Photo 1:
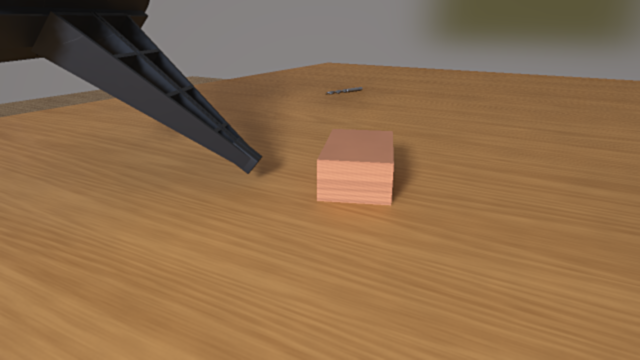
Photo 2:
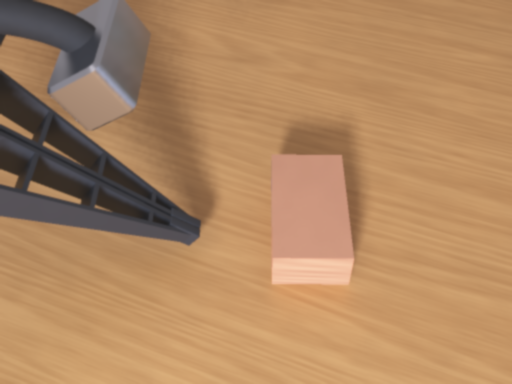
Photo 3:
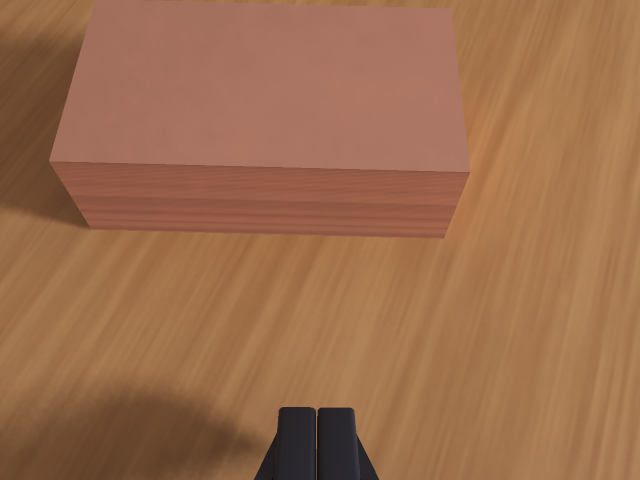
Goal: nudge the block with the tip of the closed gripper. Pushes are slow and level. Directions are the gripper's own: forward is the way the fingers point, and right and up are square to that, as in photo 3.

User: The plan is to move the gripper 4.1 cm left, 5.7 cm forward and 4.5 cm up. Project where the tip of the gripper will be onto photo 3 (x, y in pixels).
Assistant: (120, 76)

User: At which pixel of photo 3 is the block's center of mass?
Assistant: (270, 119)

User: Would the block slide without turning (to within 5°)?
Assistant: No

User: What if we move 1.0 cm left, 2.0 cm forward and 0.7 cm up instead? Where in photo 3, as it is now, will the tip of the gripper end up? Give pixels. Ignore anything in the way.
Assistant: (262, 326)

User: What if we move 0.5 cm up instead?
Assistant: (316, 406)

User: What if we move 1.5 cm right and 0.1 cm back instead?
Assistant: (414, 436)
